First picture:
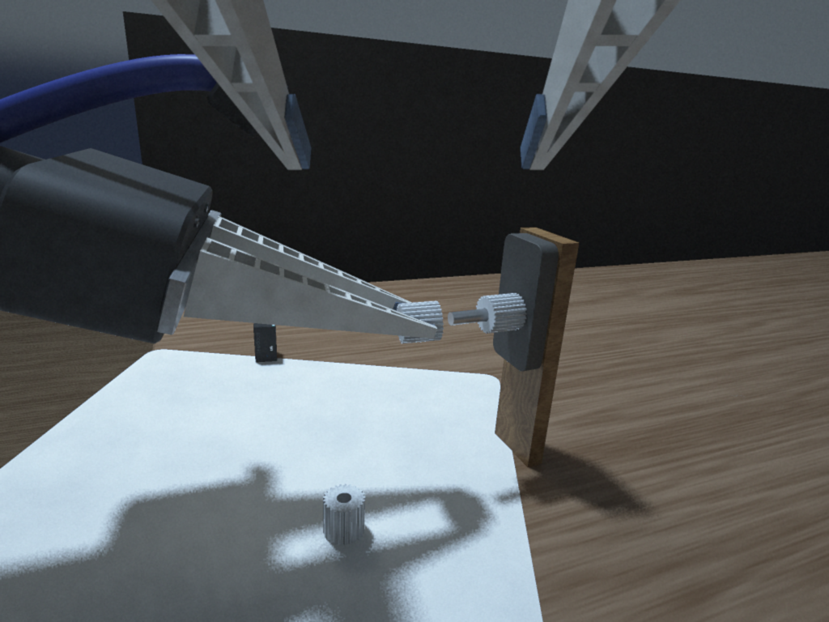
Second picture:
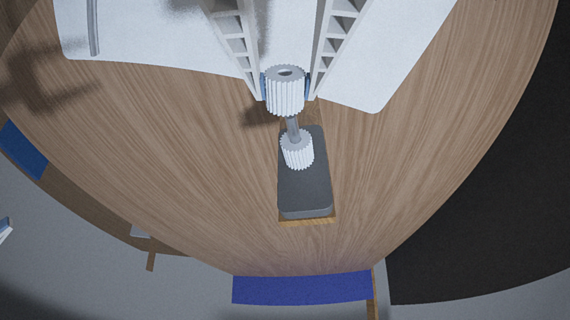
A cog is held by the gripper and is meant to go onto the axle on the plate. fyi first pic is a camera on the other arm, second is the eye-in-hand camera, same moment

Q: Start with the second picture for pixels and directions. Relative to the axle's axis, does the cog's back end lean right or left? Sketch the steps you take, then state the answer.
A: Leading end at [284, 104]
20 mm back along its center line: [284, 74]
If it were straight, that would be at [278, 75]
The difference has a component of 7.0 px right
At about 1.92 px/mm, that's 7.0 / 1.92 = 3.6 mm
Its back end leans asin(3.6 / 20) = 10° that way, so its leading end points left
So: right
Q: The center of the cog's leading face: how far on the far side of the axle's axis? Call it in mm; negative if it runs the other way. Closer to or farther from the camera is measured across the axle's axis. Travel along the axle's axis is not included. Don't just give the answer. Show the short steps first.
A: The second picture: leading end at [284, 104], axle at [290, 114]
The first picture: leading end at [437, 320], axle at [450, 318]
Let g be the gap along the axis, d the offset away from the second picture's camera, and s the offset to the right in the second picture
s ≈ -1.7 mm
In the second picture it looks 6.4 mm out along the axis: 0.76 g + 0.66 d + 0.01 s = 6.4
In the first picture it looks 0.2 mm across the axis (down is positive): 0.96 d - 0.29 s = 0.2
Solving: g = 8.7 mm, d = -0.3 mm
So: -0.3
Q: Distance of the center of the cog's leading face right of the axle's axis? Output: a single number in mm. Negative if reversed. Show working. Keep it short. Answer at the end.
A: Leading end at [284, 104], axle at [290, 114]
Gap along the axis ≈ 8.8 mm
Pushed straight on, it lands at [287, 115]
Its miss has a component of 2.8 px left
Scale that way ≈ 1.65 px/mm
Offset = 2.8 / 1.65 = 1.7 mm
So: -1.7
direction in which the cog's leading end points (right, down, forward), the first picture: [0.97, -0.08, 0.22]
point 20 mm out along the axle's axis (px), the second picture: [284, 88]
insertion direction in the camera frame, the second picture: [0.18, 0.59, 0.79]
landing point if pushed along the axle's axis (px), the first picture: [452, 319]
